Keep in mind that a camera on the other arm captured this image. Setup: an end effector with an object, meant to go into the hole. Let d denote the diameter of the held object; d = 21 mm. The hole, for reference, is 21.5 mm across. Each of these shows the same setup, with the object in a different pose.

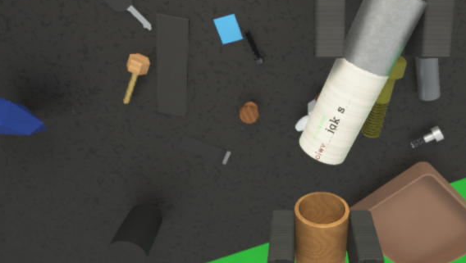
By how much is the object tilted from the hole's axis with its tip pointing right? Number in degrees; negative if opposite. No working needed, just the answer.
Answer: -22
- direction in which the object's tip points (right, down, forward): [-0.37, 0.83, 0.42]

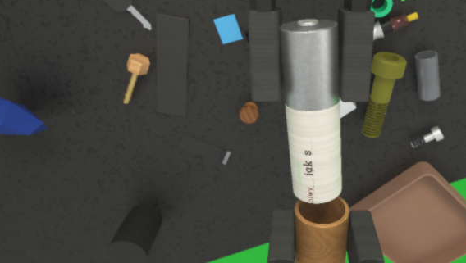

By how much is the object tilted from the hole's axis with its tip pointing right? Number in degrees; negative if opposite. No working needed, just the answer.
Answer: 4
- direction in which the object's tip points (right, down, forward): [0.07, 0.90, 0.43]

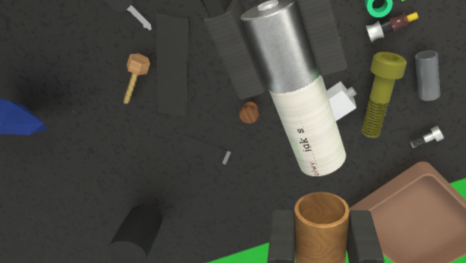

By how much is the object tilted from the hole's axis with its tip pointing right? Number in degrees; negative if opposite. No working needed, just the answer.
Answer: 17
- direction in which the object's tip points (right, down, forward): [0.30, 0.81, 0.51]

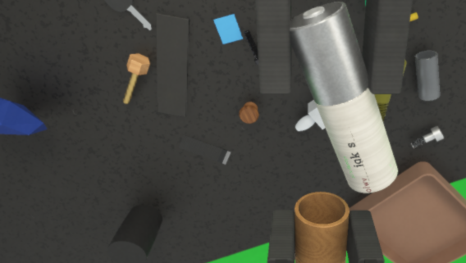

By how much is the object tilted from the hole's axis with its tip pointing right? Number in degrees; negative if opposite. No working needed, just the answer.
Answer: 20
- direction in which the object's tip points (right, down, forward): [0.36, 0.81, 0.46]

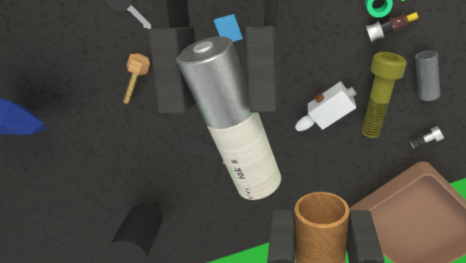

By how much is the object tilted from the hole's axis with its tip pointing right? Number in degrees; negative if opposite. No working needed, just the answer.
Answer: 13
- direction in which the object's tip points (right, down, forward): [0.22, 0.78, 0.58]
